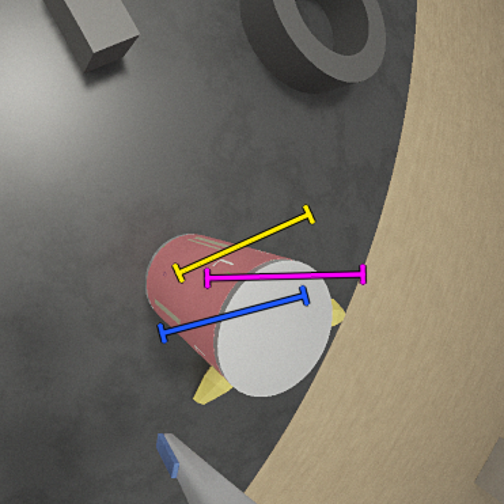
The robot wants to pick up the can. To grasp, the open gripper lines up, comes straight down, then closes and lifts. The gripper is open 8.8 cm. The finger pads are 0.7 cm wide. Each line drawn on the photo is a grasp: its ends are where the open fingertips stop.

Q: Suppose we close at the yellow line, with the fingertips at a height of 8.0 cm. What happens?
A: A finger catches its edge, and pushes it aside.
